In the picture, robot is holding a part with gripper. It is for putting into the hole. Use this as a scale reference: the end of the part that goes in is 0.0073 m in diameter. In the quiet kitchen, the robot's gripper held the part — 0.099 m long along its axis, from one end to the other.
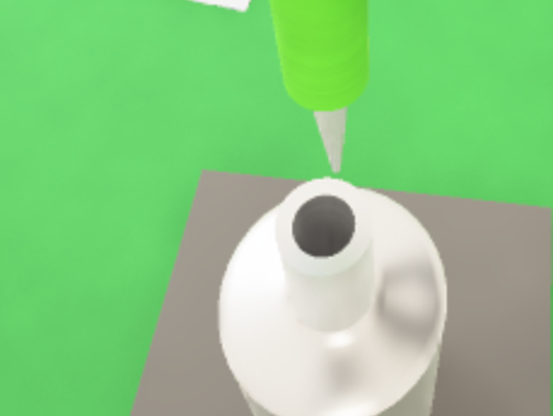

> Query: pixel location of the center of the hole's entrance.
[323, 225]

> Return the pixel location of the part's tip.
[336, 168]

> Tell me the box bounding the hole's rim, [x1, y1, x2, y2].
[292, 194, 355, 257]

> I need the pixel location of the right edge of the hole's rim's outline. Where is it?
[355, 219]

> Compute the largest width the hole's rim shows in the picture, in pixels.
66 px

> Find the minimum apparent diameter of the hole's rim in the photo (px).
61 px

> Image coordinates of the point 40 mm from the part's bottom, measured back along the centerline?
[324, 47]

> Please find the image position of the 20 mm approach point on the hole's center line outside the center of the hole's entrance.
[317, 178]

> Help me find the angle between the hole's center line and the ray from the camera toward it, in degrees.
22°

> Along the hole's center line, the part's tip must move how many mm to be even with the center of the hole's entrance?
10 mm

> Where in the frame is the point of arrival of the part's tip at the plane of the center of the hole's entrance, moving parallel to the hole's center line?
[338, 191]

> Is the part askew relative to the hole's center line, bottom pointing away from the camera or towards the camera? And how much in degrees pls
0°

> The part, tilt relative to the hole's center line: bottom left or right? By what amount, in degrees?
0°

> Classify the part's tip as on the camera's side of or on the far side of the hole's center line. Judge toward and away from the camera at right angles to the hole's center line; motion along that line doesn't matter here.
Far side

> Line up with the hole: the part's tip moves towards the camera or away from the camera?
Towards

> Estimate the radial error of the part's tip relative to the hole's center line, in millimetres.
7 mm
